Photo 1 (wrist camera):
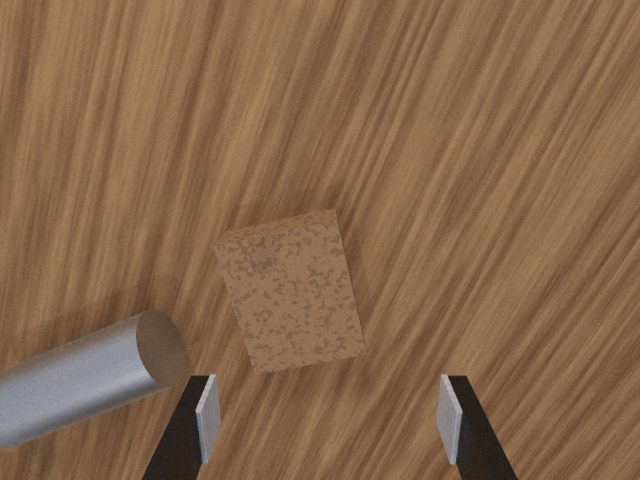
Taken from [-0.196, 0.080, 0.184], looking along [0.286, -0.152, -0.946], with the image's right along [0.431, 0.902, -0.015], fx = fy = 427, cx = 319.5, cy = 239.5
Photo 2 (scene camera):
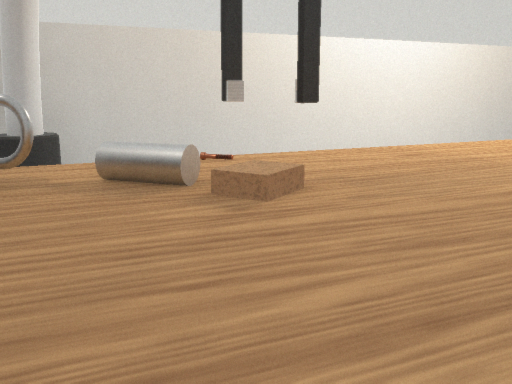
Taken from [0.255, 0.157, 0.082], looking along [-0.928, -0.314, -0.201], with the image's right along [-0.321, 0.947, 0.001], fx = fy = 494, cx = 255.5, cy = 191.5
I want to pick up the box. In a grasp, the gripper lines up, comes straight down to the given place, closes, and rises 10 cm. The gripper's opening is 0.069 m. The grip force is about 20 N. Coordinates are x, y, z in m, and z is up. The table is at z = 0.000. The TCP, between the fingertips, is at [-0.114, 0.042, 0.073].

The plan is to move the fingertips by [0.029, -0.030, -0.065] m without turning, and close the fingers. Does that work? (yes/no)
no
